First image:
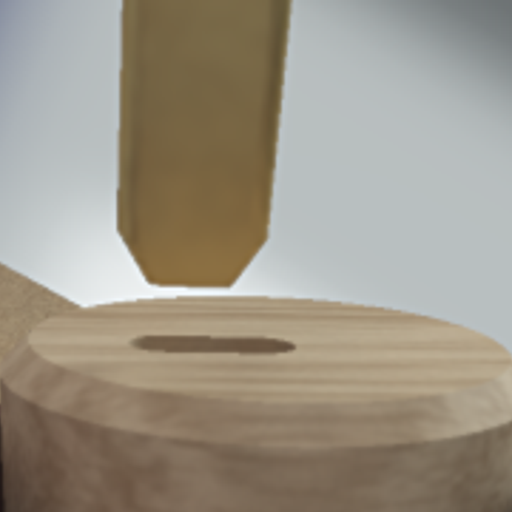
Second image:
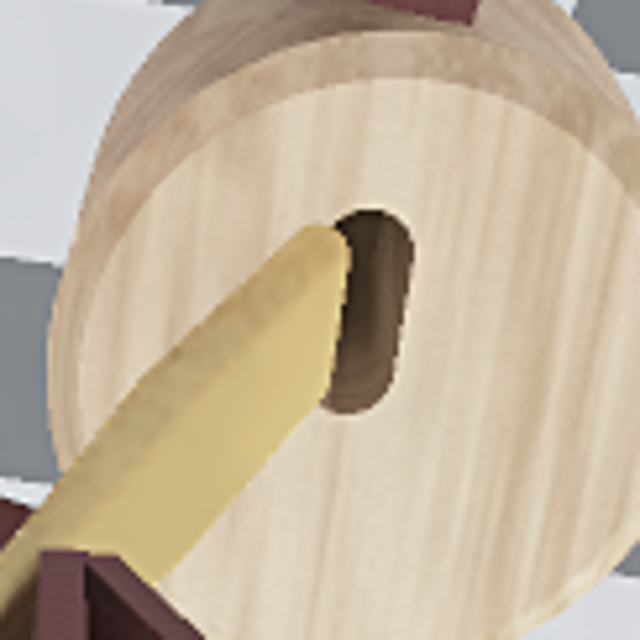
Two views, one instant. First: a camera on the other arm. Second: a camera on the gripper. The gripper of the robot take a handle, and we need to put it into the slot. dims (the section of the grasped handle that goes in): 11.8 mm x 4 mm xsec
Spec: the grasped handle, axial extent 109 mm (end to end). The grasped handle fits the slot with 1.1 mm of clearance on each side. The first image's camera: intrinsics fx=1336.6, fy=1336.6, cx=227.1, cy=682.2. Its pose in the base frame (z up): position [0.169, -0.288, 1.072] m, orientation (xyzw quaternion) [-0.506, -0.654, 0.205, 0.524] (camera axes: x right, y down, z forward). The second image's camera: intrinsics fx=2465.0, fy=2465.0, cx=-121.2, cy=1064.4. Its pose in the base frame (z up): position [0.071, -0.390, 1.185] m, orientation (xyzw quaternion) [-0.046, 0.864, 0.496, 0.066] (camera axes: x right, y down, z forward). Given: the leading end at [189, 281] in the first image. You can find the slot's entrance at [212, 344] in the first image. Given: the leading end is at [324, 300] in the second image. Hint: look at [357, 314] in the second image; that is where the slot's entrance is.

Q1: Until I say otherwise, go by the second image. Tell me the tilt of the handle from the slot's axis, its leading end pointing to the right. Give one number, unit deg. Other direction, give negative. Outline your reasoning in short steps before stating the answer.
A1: Leading end at [324, 300]
50 mm back along its center line: [70, 565]
If it were straight, that would be at [337, 589]
The difference has a component of 265.1 px to the left
At about 20.41 px/mm, that's 265.1 / 20.41 = 13.0 mm
Its rear end leans asin(13.0 / 50) = 15° that way, so its leading end points to the right
So: 15
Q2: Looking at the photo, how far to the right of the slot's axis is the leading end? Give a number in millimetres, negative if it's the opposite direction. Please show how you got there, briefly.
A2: Leading end at [324, 300], slot at [357, 314]
Gap along the axis ≈ 5.5 mm
Pushed straight in, it lands at [323, 277]
Its miss has a component of 31.8 px to the left
Scale that way ≈ 15.11 px/mm
Offset = 31.8 / 15.11 = 2.1 mm
So: -2.1
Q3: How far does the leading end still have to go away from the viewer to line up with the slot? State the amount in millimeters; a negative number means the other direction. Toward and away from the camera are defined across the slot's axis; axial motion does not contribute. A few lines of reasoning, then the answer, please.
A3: The second image: leading end at [324, 300], slot at [357, 314]
The first image: leading end at [189, 281], slot at [212, 344]
Let g be the gap along the axis, d the offset away from the second image's camera, and s the offset to the right in the second image
s ≈ -2.1 mm
In the second image it looks -1.2 mm out along the axis: 0.28 g + 0.96 d + 0.02 s = -1.2
In the first image it looks 4.8 mm out along the axis: 0.98 g + 0.06 d + 0.2 s = 4.8
Solving: g = 5.5 mm, d = -2.8 mm
So: 2.8
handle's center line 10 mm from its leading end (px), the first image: [197, 154]
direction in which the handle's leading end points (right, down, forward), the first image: [-0.08, 0.75, 0.66]
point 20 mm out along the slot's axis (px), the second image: [365, 407]
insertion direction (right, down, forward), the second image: [0.14, -0.54, 0.83]
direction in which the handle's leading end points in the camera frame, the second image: [0.39, -0.50, 0.77]
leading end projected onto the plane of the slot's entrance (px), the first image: [188, 351]
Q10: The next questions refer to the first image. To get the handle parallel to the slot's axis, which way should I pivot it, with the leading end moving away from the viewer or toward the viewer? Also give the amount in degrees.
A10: 15° toward
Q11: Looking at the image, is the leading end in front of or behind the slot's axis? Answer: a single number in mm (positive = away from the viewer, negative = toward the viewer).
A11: -2.8
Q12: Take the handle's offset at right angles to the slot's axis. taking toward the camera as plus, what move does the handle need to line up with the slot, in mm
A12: -2.8 mm
